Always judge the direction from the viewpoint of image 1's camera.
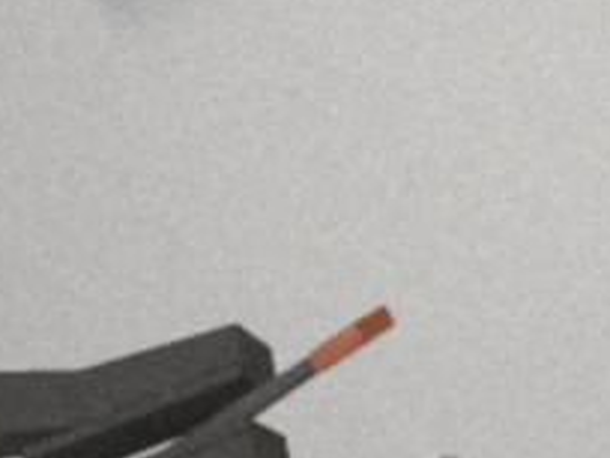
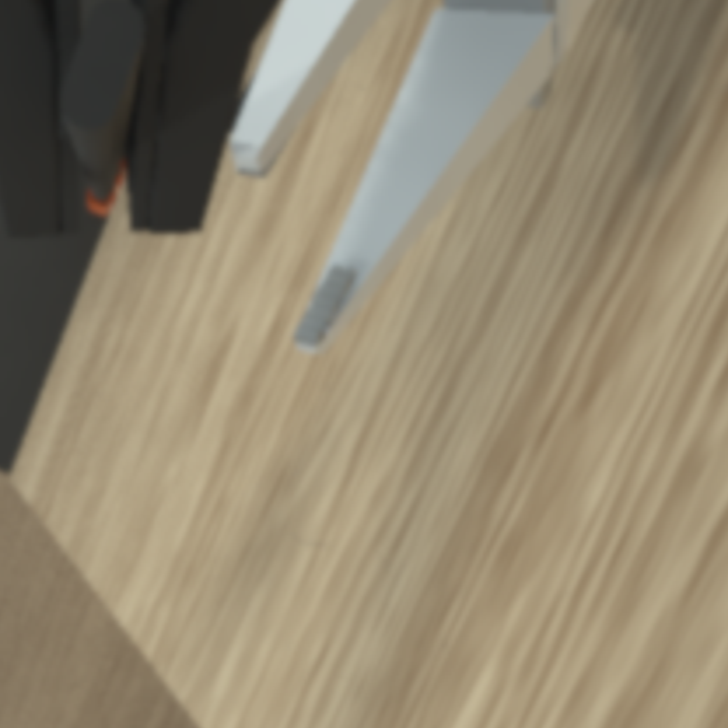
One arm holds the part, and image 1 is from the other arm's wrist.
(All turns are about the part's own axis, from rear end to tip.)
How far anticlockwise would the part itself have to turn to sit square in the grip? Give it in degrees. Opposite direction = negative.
-22.9

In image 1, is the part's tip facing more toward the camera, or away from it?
toward

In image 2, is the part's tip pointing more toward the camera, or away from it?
away
